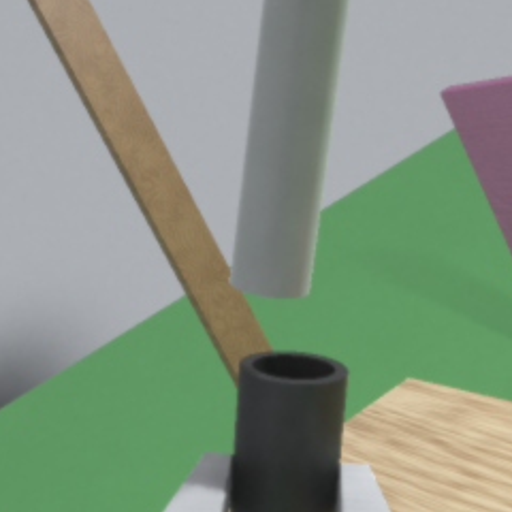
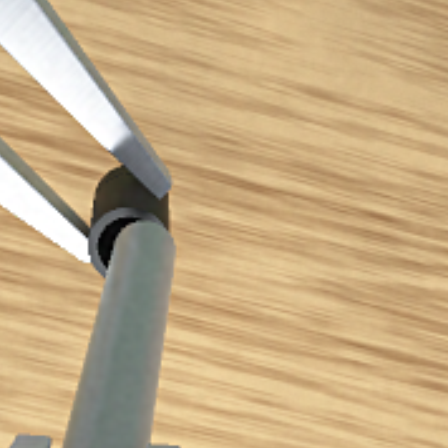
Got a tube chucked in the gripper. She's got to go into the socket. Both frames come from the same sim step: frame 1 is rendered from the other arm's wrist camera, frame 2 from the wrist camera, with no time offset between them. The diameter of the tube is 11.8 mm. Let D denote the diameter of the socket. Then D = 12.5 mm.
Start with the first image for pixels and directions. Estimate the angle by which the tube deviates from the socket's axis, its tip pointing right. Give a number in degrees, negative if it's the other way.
-3
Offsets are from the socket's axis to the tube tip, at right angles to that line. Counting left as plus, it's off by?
4 mm
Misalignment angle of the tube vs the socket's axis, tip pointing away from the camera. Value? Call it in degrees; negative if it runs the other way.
2
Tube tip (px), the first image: [269, 286]
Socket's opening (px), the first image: [293, 366]
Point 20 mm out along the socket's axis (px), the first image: [304, 234]
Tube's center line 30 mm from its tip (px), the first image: [296, 79]
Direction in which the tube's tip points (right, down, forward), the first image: [-0.13, 0.95, 0.29]
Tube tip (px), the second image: [144, 250]
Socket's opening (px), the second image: [129, 246]
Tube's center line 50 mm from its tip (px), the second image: [124, 355]
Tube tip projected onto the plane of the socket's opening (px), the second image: [145, 231]
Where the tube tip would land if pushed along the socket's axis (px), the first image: [263, 364]
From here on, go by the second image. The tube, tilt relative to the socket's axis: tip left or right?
Right
